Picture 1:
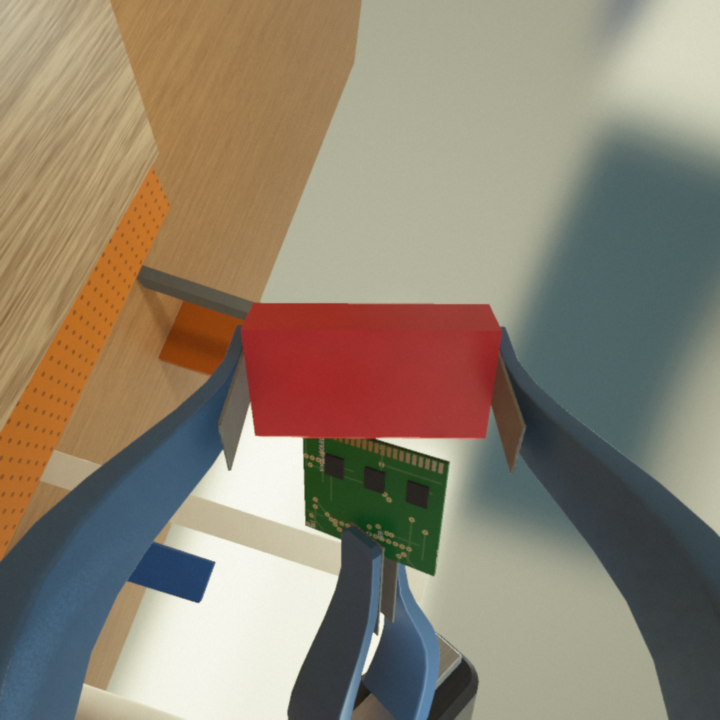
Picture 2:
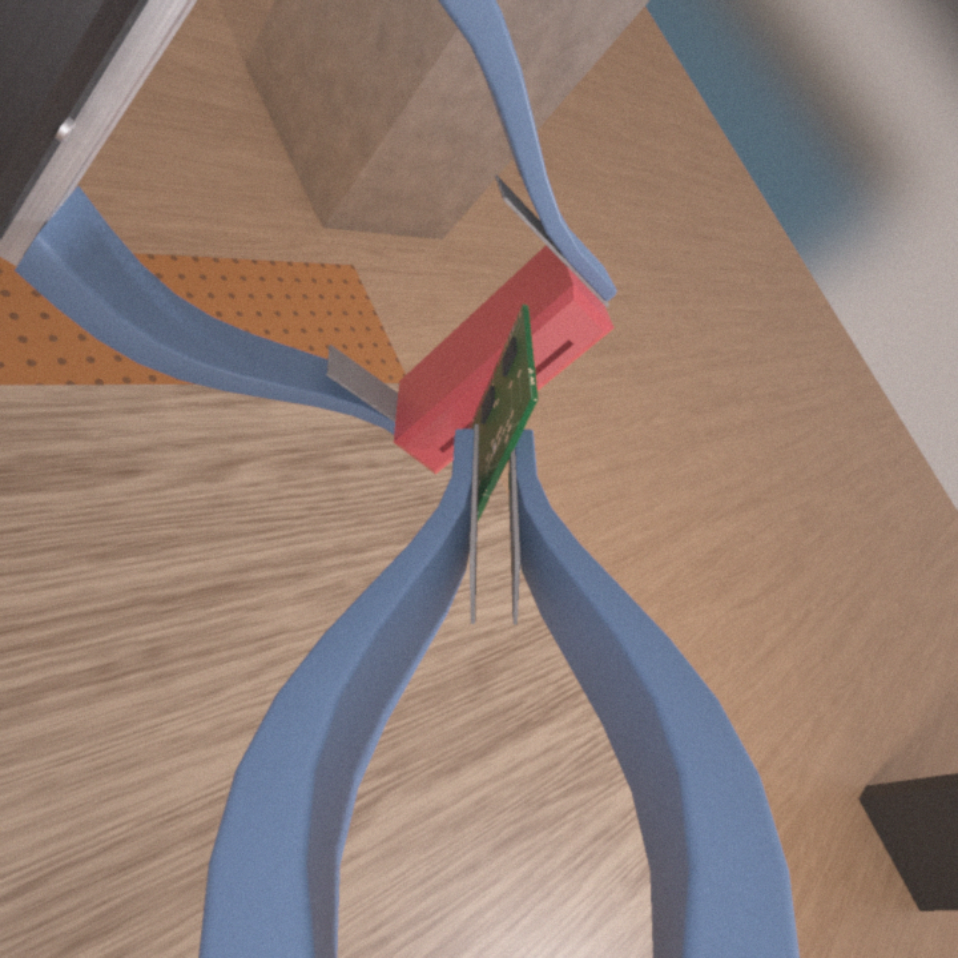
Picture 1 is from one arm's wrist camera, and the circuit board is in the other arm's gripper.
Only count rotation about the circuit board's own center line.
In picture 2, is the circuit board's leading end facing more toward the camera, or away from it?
away

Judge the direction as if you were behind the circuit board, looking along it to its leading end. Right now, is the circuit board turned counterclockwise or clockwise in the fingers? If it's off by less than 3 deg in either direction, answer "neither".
clockwise

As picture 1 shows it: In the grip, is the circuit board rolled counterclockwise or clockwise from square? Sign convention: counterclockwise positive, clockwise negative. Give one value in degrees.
20.8

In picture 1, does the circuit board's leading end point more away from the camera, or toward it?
toward

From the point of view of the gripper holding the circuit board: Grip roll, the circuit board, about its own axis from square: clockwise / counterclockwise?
clockwise

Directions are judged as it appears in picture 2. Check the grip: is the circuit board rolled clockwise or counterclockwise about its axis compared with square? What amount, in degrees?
clockwise, 20.8 deg
